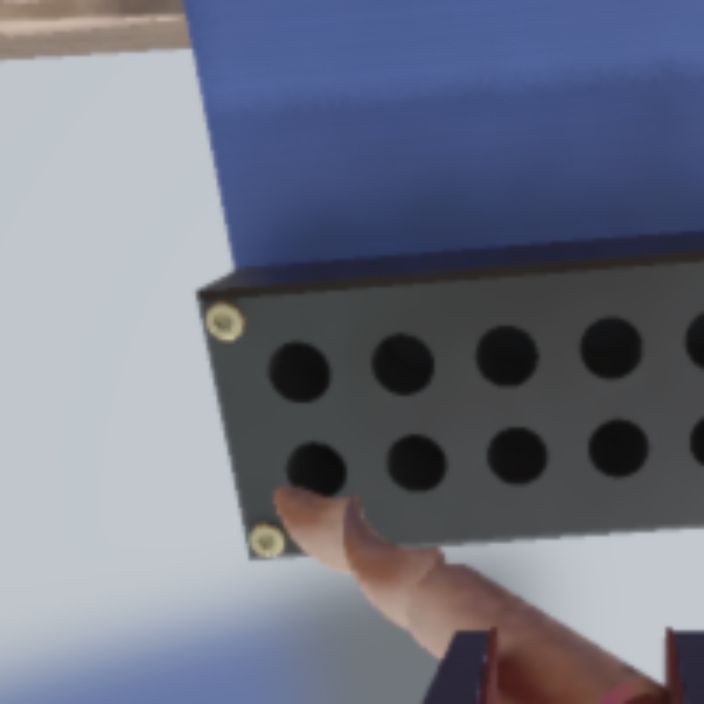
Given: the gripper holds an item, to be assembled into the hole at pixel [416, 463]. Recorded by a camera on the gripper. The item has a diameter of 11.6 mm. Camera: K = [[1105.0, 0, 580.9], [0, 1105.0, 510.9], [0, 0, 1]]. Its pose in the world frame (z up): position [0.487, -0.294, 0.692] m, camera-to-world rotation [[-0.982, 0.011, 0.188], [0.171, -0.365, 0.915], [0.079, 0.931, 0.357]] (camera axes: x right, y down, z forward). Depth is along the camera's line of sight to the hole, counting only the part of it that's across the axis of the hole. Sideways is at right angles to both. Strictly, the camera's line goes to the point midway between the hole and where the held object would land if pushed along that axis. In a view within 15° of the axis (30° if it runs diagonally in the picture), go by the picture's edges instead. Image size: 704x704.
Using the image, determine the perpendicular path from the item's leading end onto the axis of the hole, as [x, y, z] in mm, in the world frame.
[-12.8, 2.2, 5.2]
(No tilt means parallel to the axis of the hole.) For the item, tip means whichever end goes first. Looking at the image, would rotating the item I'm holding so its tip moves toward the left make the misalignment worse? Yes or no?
Yes
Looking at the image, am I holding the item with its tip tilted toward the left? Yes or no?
Yes
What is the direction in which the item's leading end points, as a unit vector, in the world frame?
[0.69, 0.73, 0.01]
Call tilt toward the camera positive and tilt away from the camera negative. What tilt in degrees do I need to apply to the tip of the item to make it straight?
+21°
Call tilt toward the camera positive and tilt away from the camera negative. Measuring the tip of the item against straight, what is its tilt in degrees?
-21°
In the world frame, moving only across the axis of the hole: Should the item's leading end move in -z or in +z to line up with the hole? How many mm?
5.2 mm +z
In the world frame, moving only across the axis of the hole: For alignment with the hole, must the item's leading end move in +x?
no
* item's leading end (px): (305, 506)
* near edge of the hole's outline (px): (431, 438)
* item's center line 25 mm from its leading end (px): (364, 548)
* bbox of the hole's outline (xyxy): [386, 434, 447, 492]
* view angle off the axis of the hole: 20°
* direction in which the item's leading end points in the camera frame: [-0.55, -0.25, 0.80]
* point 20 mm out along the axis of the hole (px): (401, 499)
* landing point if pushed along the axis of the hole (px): (346, 443)
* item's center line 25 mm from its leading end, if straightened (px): (264, 567)
